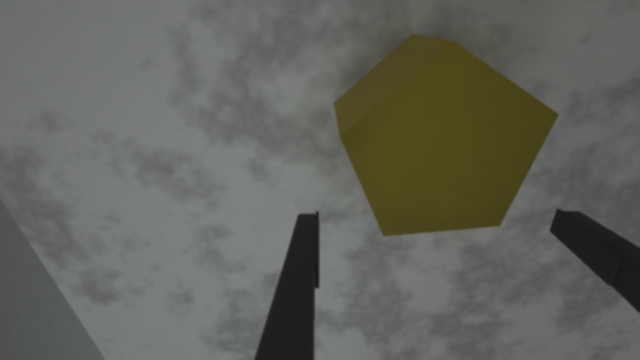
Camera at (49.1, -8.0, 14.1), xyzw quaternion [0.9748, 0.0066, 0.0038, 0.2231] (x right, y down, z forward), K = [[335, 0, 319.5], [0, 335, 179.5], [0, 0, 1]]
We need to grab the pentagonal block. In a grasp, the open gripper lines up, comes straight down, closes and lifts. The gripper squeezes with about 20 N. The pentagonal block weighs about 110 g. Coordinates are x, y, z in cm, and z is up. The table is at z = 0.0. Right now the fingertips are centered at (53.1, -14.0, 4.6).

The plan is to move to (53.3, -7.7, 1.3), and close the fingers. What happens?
The fingers miss it, and close on air.

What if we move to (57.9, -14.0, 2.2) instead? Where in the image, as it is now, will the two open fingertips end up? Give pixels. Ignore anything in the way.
(440, 190) and (634, 188)

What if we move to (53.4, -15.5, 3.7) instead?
(326, 242) and (533, 240)

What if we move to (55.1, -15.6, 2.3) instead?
(366, 225) and (553, 223)

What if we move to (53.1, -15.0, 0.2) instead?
(318, 187) and (486, 185)

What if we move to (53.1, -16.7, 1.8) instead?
(318, 239) and (493, 237)
